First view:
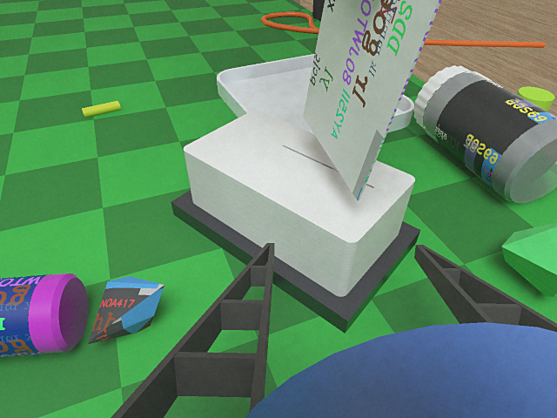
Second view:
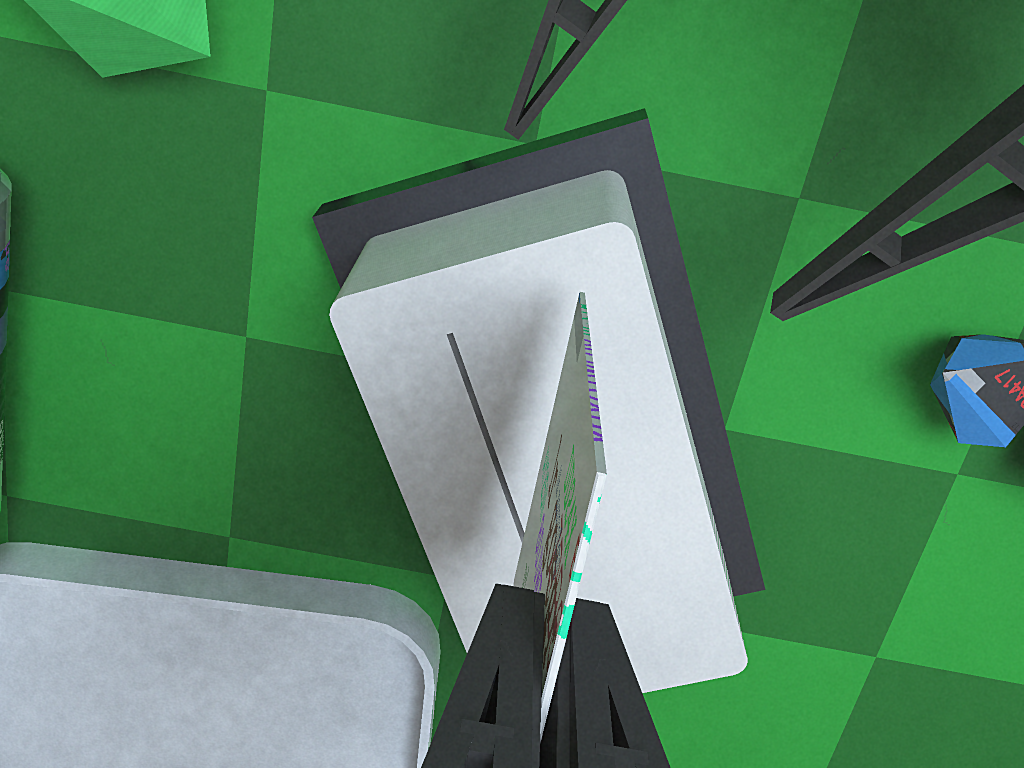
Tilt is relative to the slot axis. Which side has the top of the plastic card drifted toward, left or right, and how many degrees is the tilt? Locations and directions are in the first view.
Right, 6.7°
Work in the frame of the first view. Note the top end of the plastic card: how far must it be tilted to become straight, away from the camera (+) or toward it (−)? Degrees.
7.8°
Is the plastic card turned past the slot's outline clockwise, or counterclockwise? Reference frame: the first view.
clockwise
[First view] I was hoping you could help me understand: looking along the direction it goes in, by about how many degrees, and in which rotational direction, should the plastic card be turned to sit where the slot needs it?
28.3° counterclockwise
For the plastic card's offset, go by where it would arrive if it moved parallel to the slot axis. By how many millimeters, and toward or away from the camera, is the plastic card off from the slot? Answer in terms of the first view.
17 mm toward the camera.
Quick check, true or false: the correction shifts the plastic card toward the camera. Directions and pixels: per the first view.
False
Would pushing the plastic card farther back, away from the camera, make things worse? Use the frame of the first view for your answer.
No
